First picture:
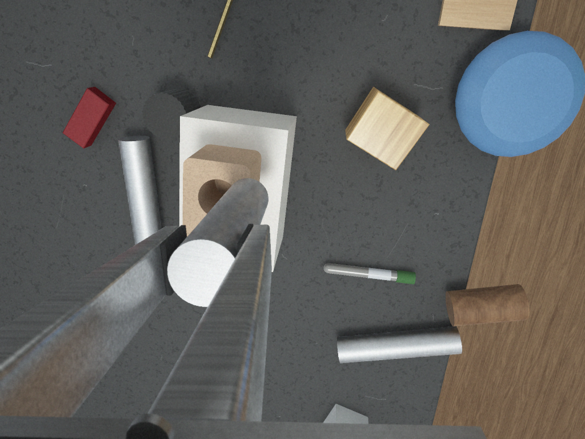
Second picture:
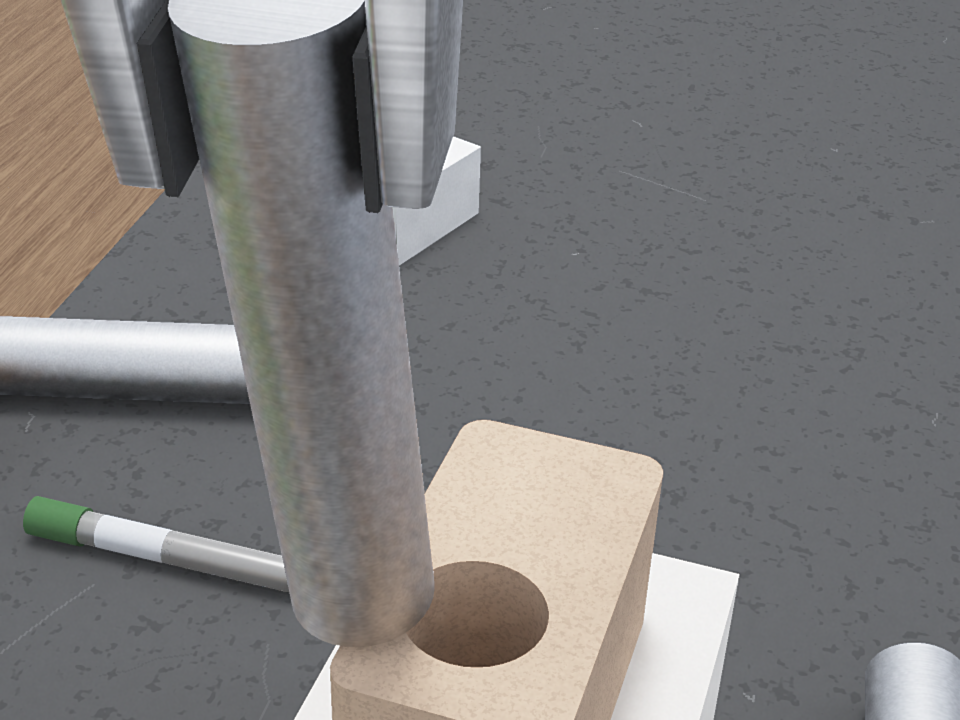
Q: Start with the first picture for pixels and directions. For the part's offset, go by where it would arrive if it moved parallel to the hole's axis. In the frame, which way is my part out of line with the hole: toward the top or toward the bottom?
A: top

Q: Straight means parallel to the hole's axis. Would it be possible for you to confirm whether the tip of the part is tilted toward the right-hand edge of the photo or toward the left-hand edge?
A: It is tilted toward the left-hand edge.

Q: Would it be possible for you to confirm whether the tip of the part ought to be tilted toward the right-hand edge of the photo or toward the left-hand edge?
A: It ought to be tilted toward the right-hand edge.

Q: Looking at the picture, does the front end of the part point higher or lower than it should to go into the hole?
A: lower

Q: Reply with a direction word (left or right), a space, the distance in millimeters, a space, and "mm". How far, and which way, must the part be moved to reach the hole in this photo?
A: left 17.0 mm
